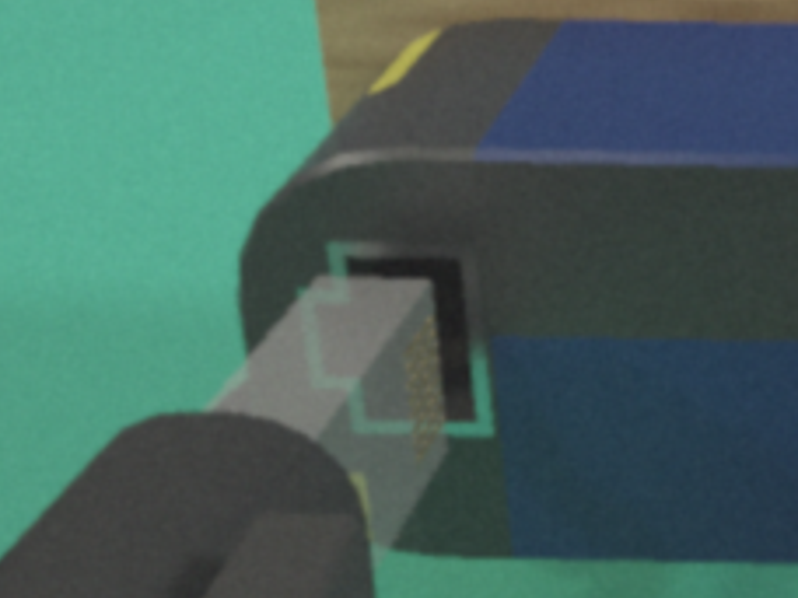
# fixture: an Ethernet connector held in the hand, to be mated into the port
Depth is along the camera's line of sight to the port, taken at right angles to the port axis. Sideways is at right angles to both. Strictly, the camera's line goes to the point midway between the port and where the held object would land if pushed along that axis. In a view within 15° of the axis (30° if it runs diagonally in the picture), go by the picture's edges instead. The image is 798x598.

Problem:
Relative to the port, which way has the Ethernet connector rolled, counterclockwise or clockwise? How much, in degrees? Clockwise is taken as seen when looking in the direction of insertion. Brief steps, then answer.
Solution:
Across its tip, its midline runs from [312, 359] to [459, 364]
Matched to the port, that would run from [312, 359] to [459, 364]
So it's rolled about 0°
Answer: 0°
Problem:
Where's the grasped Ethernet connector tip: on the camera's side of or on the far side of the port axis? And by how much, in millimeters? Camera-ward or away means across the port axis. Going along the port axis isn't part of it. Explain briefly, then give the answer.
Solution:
Tip at [386, 362], port at [412, 340]
Gap along the axis ≈ 3.6 mm
Pushed straight in, it lands at [411, 322]
Its miss has a component of 15.6 px towards the camera
Scale that way ≈ 13.56 px/mm
Offset = 15.6 / 13.56 = 1.2 mm
Answer: Camera's side, 1.2 mm
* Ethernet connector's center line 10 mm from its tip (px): [296, 487]
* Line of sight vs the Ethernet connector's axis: 44°
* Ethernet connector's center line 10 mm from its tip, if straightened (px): [303, 492]
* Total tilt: 3°
